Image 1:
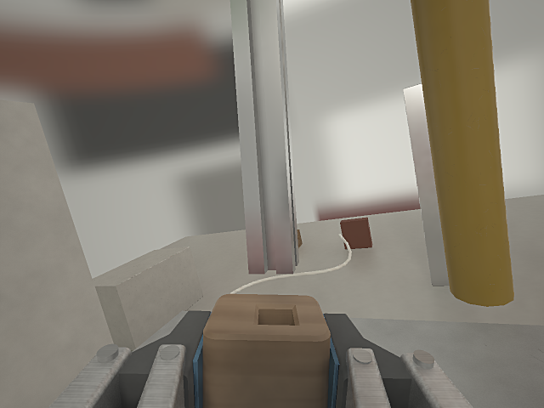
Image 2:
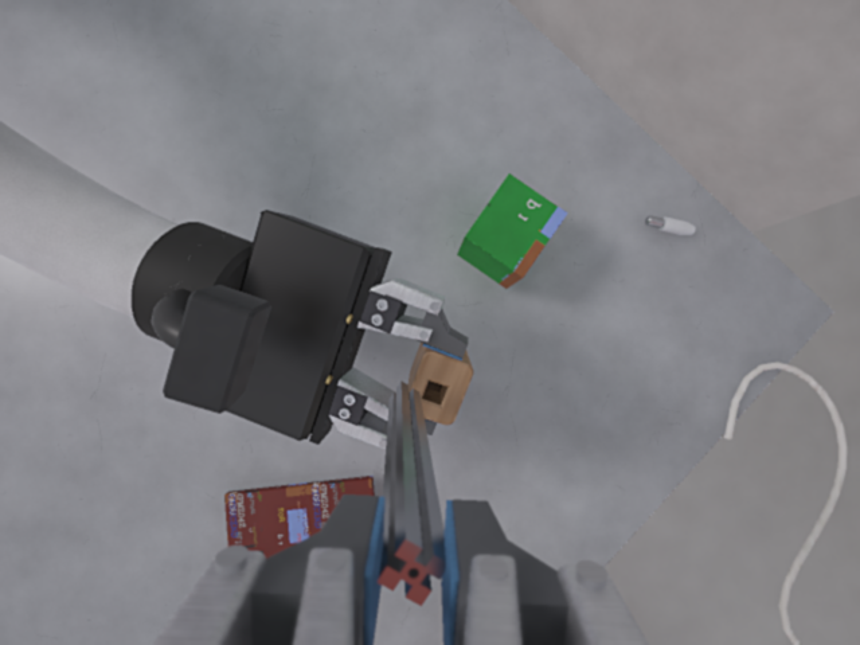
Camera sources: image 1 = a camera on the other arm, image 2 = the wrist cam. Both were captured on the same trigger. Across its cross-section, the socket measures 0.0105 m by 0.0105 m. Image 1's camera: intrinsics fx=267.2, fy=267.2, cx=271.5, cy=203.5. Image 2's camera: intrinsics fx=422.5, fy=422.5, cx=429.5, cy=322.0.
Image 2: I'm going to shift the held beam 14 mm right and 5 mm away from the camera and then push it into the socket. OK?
Not yet. Tilt the held beam's back end 3.9 deg left and 4.1 deg away from the camera, pivoting on its tip. Twist it 13.3 deg counterclockwise, as seen from its back end. Then make that move, and guide it straight in.
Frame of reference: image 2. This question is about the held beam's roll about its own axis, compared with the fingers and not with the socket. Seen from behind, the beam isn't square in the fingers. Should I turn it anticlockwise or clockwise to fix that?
anticlockwise
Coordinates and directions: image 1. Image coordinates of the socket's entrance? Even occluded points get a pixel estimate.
x=276, y=313
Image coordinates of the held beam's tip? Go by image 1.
x=275, y=267
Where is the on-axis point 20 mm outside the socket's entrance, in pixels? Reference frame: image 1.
x=277, y=247
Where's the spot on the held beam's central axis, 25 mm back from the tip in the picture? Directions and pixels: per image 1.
x=268, y=161
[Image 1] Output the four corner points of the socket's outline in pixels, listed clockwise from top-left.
x=259, y=305, x=292, y=306, x=295, y=323, x=257, y=322
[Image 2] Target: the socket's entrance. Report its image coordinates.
x=434, y=393
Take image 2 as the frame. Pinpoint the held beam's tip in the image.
x=404, y=395
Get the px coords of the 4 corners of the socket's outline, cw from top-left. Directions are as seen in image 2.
x=428, y=380, x=448, y=387, x=441, y=406, x=421, y=399
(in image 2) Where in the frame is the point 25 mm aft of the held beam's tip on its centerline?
x=405, y=413
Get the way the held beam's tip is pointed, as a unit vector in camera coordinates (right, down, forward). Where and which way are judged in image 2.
[-0.07, -0.12, 0.99]
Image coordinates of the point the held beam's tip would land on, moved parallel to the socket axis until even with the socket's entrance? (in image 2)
x=406, y=381
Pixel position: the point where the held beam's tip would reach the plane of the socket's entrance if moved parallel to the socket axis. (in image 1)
x=273, y=344
